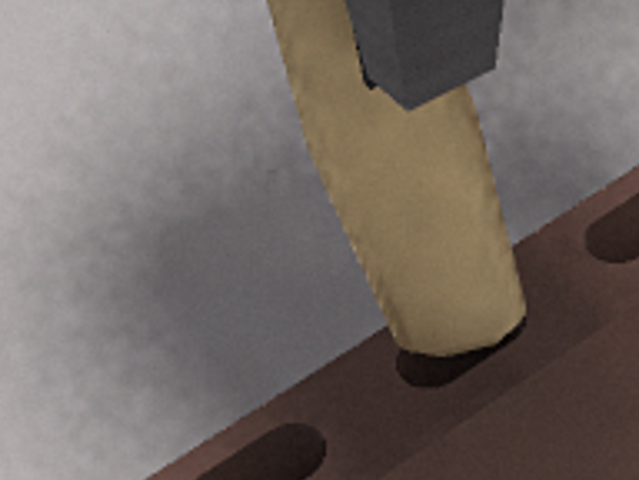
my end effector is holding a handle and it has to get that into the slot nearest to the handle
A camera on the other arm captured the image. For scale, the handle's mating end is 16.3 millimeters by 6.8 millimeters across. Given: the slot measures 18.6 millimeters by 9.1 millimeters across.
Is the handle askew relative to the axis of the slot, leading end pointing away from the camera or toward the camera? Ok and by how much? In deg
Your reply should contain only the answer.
away, 6°
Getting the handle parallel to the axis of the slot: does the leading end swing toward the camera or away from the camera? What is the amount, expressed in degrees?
toward, 6°
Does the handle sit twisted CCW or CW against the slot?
It sits twisted 28° CW.
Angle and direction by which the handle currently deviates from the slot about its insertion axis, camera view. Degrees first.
28° clockwise
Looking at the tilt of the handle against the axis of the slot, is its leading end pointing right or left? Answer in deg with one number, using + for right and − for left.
+4
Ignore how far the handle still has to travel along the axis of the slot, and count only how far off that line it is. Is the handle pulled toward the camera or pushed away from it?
pulled
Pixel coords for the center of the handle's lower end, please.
(465, 336)
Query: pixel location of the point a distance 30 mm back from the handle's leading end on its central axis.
(404, 162)
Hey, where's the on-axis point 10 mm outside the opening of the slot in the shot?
(448, 284)
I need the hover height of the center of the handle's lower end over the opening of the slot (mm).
4 mm
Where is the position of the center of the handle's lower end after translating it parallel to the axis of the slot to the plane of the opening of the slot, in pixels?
(471, 360)
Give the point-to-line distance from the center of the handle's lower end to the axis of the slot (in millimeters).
4 mm
